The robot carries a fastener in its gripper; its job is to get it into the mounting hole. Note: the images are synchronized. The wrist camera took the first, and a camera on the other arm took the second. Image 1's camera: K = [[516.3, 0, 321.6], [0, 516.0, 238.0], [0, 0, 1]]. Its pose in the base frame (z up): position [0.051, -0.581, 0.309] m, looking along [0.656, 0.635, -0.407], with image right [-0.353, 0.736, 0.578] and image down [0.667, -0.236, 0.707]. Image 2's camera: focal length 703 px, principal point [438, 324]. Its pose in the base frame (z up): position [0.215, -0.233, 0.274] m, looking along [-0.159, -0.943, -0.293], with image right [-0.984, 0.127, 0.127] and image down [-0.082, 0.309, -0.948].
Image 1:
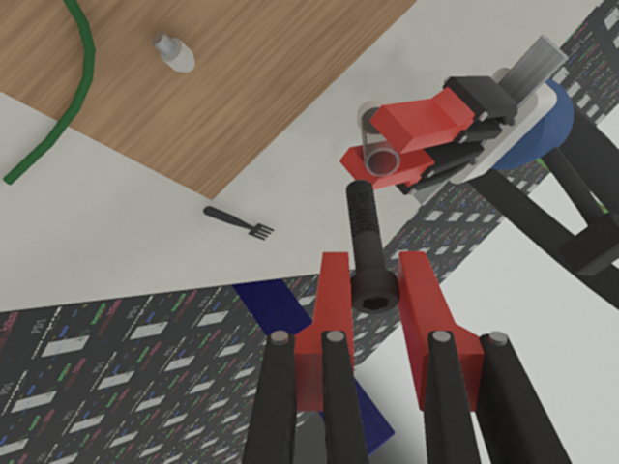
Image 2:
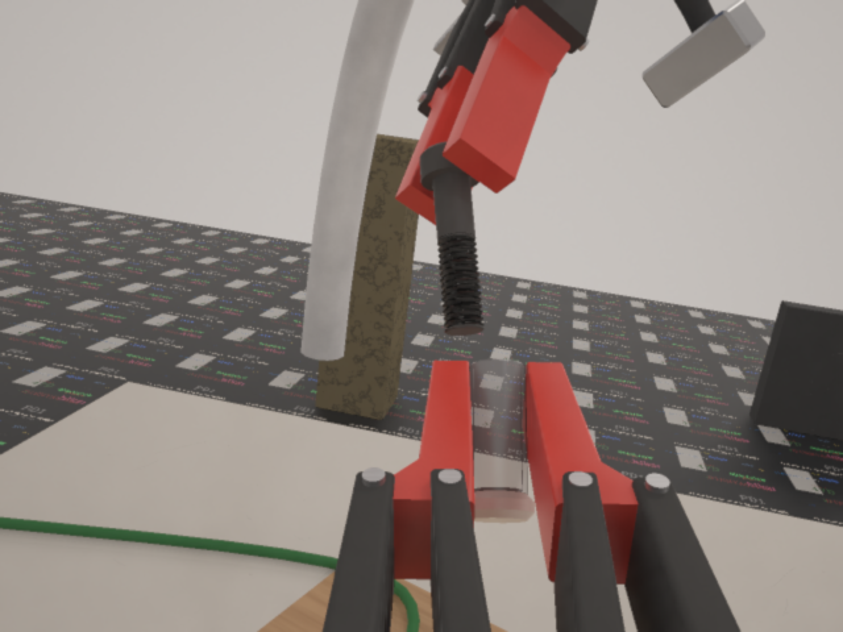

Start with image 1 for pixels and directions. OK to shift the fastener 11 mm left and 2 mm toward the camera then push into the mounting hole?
No. That move goes the wrong way. Tilt the fastener's back end 9° toward the camera, pivoting on its tip. Move the fastener 11 mm right and 2 mm toward the camera. Then guide it straight in.
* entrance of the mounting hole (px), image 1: [382, 163]
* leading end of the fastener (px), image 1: [359, 188]
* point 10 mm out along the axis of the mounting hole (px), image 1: [384, 177]
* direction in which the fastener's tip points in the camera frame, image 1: [-0.06, -0.80, 0.60]
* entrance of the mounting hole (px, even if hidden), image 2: [496, 366]
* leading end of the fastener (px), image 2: [464, 331]
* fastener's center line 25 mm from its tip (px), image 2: [457, 250]
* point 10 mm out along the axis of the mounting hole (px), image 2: [496, 332]
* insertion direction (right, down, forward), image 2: [-0.02, 0.94, -0.35]
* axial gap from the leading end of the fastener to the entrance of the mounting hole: 13 mm
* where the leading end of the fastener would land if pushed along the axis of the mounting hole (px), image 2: [464, 373]
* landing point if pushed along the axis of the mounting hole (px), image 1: [357, 170]
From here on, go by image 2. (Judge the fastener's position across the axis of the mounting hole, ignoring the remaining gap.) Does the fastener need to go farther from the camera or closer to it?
Closer to the camera, by 7 mm.
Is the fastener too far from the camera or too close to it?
Too far from the camera, by 7 mm.
